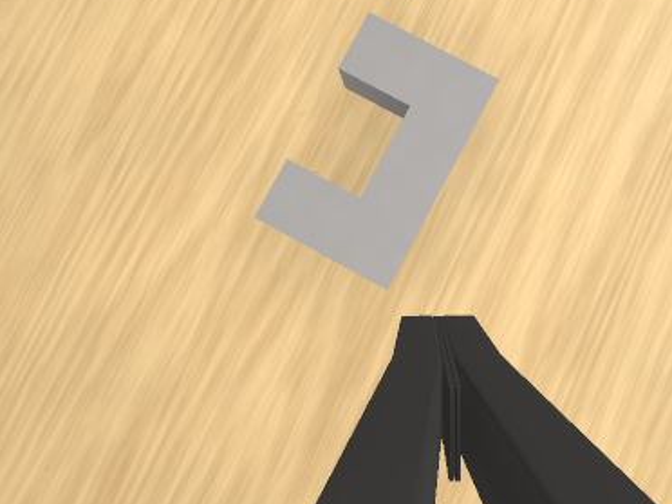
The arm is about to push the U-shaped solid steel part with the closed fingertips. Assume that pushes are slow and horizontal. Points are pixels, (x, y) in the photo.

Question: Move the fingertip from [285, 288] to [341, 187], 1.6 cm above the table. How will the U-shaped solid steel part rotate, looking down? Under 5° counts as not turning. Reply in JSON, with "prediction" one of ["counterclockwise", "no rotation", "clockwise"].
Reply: {"prediction": "clockwise"}
